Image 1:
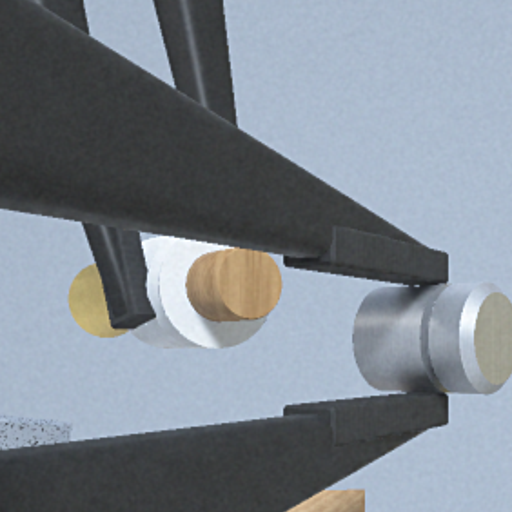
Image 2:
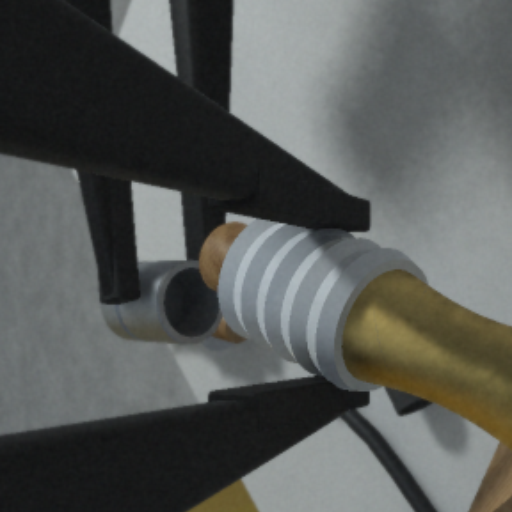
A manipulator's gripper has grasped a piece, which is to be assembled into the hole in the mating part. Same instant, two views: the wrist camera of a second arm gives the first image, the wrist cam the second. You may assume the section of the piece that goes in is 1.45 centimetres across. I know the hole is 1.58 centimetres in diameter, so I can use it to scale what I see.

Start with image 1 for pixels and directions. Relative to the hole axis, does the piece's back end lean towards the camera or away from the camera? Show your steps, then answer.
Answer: Leading end at (250, 282)
30 mm back along its center line: (185, 290)
If it were straight, that would be at (148, 288)
The difference has a component of 32.5 px away from the camera
At about 3.69 px/mm, that's 32.5 / 3.69 = 8.8 mm
Its back end leans asin(8.8 / 30) = 17° that way, so its leading end points towards the camera
=> Away
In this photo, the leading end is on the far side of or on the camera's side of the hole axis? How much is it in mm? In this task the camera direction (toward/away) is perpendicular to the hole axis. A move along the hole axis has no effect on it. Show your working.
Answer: Image 1: leading end at (250, 282), hole at (383, 339)
Image 2: leading end at (227, 256), hole at (192, 302)
Let g be the gap along the axis, d the offset away from image 1's camera, and s the offset downward in image 1
s ≈ -11.5 mm
In image 1 it looks 25.6 mm out along the axis: 0.8 g - 0.6 d - 0.03 s = 25.6
In image 2 it looks -9.3 mm across the axis (down is positive): 1.0 d + 0.06 s = -9.3
Solving: g = 25.1 mm, d = -8.6 mm
=> Camera's side, 8.6 mm
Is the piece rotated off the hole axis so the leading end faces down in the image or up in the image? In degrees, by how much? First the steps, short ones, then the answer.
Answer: Leading end at (250, 282)
30 mm back along its center line: (185, 290)
If it were straight, that would be at (148, 288)
The difference has a component of 2.3 px down in the image
At about 4.65 px/mm, that's 2.3 / 4.65 = 0.5 mm
Its back end leans asin(0.5 / 30) = 1° that way, so its leading end points up in the image
=> Up, 1°
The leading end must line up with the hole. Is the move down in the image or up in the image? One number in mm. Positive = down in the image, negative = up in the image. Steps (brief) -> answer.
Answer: Leading end at (250, 282), hole at (383, 339)
Gap along the axis ≈ 25.0 mm
Pushed straight in, it lands at (352, 277)
Its miss has a component of 63.0 px up in the image
Scale that way ≈ 5.5 px/mm
Offset = 63.0 / 5.5 = 11.5 mm
=> 11.5
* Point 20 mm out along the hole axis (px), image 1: (302, 339)
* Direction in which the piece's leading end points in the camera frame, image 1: [0.63, 0.00, -0.78]
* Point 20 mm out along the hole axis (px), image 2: (251, 303)
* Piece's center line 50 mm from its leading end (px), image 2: (417, 341)
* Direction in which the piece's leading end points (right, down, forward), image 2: [-0.69, -0.32, 0.65]
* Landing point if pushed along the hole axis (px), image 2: (153, 258)
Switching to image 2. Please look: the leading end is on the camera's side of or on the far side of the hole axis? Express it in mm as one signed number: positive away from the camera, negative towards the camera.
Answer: -10.6
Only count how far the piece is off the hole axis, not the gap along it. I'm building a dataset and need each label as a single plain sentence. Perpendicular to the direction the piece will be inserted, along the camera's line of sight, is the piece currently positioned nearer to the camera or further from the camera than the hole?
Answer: It is positioned nearer to the camera.
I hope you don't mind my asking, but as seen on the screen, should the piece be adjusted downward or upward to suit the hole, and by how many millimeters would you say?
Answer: Downward, 9.7 mm
